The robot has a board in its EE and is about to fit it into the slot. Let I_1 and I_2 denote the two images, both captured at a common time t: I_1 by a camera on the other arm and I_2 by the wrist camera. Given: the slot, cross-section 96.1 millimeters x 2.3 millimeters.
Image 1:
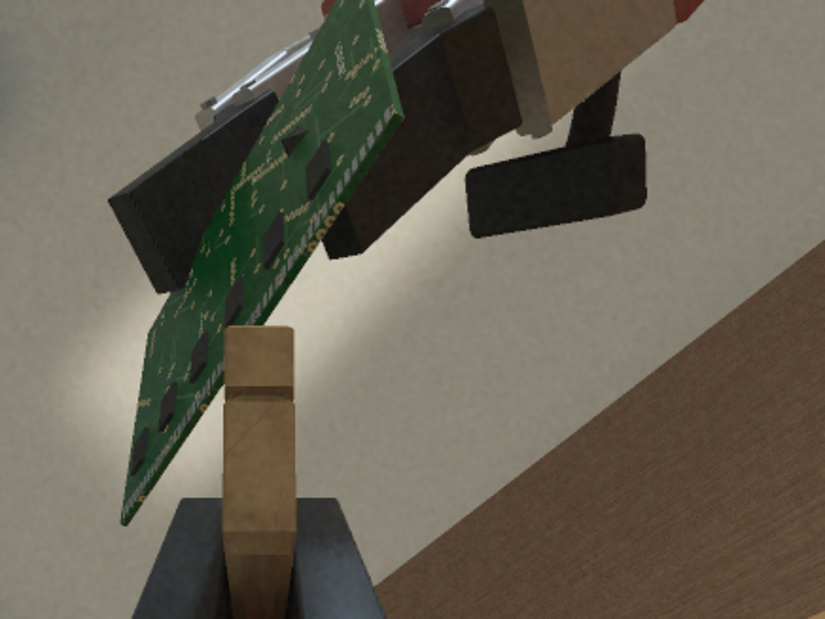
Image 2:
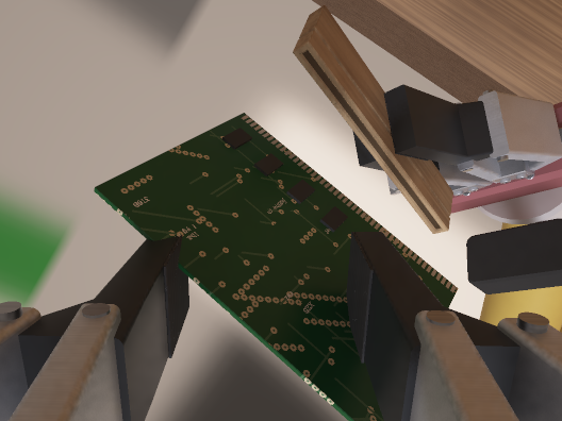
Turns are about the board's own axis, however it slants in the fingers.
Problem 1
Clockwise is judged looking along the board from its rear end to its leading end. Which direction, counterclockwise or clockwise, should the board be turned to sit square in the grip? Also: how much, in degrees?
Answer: counterclockwise, 27 degrees
